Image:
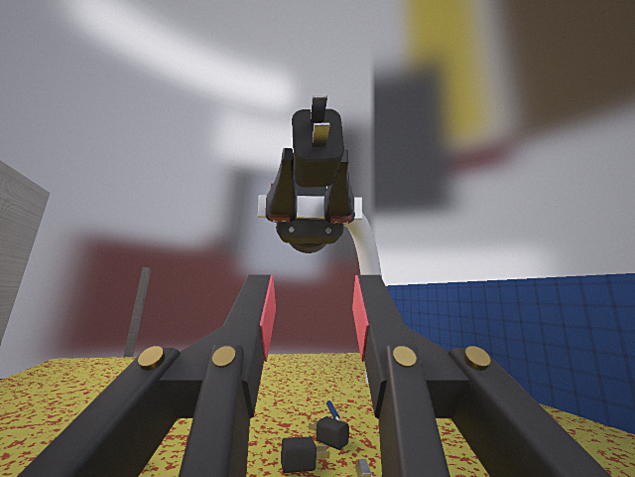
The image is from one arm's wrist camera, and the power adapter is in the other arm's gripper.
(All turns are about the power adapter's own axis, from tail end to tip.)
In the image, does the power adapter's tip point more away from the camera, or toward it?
toward
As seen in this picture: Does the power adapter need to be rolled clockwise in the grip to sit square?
yes
